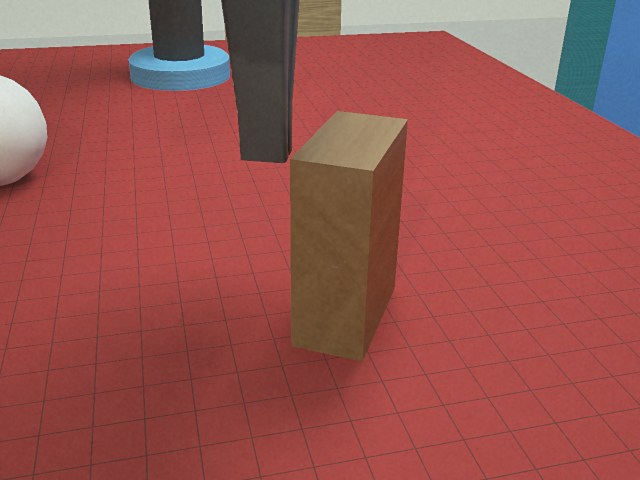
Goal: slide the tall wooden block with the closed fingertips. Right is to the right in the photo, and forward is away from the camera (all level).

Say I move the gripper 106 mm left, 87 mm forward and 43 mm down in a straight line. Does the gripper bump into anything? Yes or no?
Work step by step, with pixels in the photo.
Path of the gripper's tip: [266, 154] to [83, 164]
Height above the table: 74 mm to 31 mm
Nothing is in the way.
Answer: No
